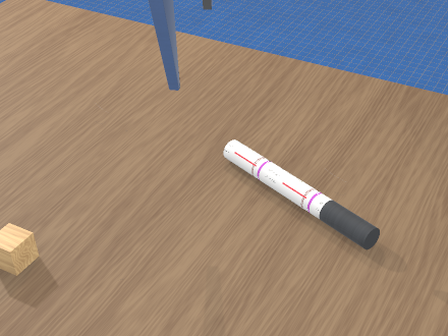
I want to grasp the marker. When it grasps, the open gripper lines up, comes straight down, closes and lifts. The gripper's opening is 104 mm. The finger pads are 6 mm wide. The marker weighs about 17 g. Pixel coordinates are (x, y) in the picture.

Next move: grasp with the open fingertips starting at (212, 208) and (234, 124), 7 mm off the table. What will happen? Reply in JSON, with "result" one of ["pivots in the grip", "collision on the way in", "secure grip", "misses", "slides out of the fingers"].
{"result": "slides out of the fingers"}
